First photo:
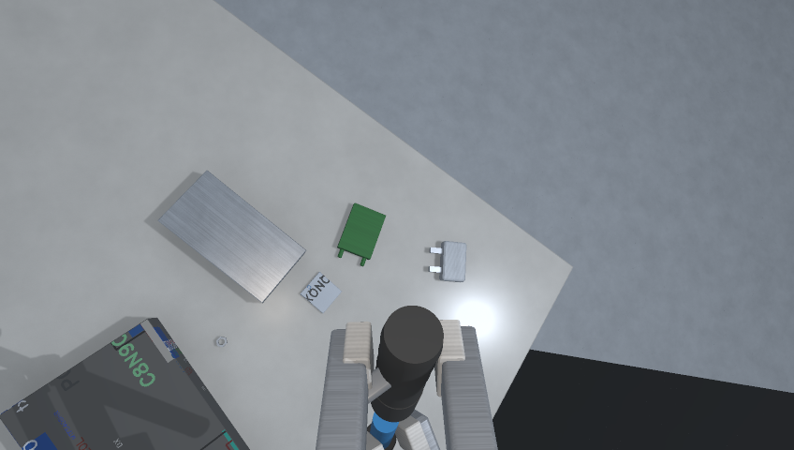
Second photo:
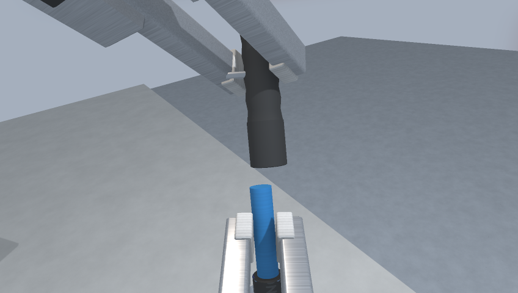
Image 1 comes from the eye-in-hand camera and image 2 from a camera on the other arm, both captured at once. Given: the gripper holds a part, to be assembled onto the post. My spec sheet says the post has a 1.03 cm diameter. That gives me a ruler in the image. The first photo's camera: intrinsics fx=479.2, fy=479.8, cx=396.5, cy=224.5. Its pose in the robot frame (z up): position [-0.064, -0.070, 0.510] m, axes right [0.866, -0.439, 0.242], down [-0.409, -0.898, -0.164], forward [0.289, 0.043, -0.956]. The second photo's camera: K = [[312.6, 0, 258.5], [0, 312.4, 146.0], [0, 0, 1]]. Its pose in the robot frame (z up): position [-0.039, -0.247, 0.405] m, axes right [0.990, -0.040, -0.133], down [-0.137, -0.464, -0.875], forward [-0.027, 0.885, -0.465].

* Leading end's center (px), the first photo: (393, 397)
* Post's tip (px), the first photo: (386, 418)
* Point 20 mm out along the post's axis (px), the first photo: (389, 406)
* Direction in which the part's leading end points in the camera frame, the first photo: [-0.08, 0.54, 0.84]
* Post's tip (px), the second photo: (260, 186)
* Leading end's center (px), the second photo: (268, 165)
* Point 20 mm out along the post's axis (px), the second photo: (256, 143)
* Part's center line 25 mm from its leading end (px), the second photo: (264, 112)
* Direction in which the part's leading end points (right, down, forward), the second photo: [0.09, 0.99, 0.06]
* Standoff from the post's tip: 9.1 mm
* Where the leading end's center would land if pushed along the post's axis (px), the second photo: (270, 184)
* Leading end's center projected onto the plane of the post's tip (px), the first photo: (391, 403)

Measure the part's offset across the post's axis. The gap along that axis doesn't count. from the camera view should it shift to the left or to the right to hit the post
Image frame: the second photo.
to the left

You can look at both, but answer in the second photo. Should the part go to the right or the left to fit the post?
It should go to the left.

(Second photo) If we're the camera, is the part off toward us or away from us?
away from us
